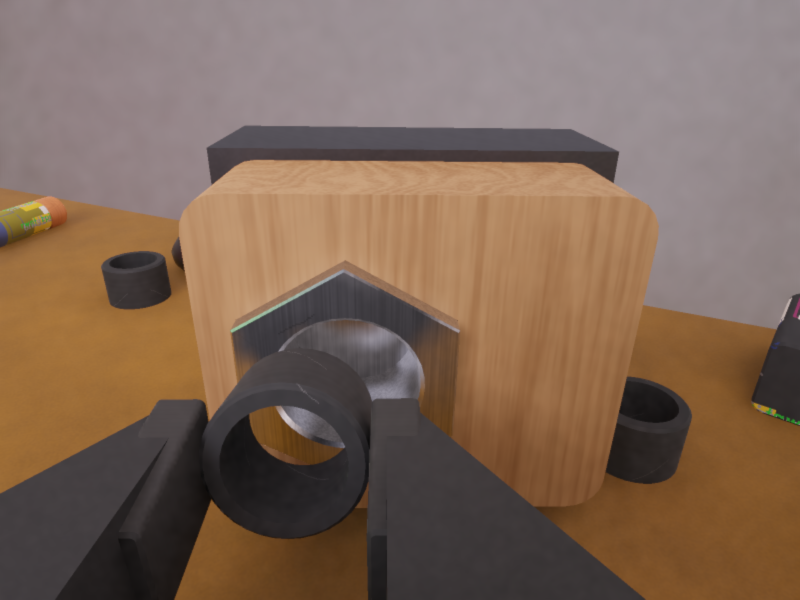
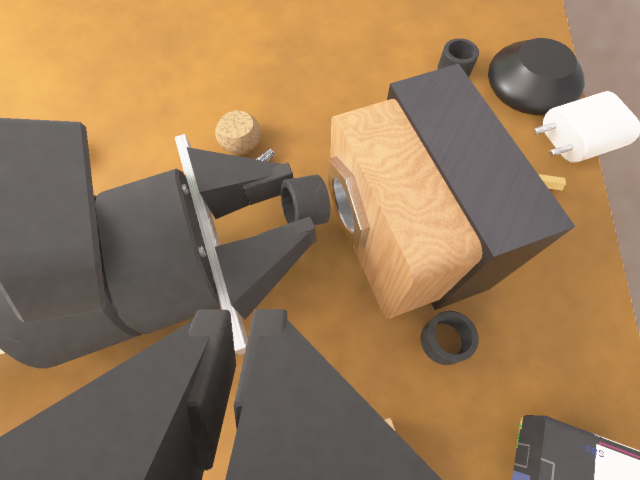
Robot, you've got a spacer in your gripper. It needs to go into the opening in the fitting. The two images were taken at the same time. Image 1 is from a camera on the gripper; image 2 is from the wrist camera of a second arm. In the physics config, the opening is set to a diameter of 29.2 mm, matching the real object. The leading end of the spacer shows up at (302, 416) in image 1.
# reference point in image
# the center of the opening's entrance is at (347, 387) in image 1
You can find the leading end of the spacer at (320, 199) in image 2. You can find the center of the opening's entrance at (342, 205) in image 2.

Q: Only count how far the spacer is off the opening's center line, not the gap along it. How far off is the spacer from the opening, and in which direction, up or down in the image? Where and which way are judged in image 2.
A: 6.7 mm up
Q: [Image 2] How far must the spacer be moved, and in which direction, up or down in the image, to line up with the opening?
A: 6.7 mm down
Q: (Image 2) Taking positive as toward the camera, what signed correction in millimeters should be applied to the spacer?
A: +3.2 mm
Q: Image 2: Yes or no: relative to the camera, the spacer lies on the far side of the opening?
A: Yes
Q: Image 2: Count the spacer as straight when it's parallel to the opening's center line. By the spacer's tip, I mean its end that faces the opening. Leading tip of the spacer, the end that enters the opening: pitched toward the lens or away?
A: Away
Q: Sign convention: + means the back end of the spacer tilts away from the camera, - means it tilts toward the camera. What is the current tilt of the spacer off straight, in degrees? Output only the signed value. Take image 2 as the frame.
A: -11.4
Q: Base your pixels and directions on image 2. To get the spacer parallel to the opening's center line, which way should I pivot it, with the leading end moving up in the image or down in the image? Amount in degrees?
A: 6.4 deg up
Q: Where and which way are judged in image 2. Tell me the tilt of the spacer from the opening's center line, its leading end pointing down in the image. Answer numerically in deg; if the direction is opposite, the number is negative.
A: 6.4
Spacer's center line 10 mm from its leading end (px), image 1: (293, 442)
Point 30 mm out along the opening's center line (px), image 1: (334, 502)
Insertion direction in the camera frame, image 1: [-0.02, -0.43, 0.90]
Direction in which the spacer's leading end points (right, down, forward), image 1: [-0.02, -0.21, 0.98]
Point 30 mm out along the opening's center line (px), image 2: (287, 223)
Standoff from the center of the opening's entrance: 9.7 mm
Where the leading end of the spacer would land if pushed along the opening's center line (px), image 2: (337, 193)
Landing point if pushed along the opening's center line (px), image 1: (309, 386)
